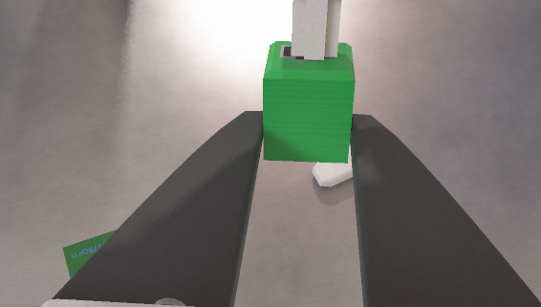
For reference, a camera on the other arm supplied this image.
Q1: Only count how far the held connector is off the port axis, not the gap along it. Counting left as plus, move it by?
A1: 1.8 mm
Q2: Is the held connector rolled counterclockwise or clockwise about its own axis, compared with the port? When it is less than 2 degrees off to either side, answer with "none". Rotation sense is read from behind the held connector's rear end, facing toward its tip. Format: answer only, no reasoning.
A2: none
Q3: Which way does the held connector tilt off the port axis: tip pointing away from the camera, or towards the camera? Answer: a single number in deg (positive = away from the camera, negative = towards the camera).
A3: 0
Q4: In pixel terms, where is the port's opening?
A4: x=307, y=51
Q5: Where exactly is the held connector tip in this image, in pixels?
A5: x=314, y=52
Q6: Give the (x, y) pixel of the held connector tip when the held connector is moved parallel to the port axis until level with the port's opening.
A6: x=314, y=53
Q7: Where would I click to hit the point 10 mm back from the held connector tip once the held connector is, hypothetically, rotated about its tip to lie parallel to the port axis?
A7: x=316, y=13
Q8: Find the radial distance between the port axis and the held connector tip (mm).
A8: 2.0 mm
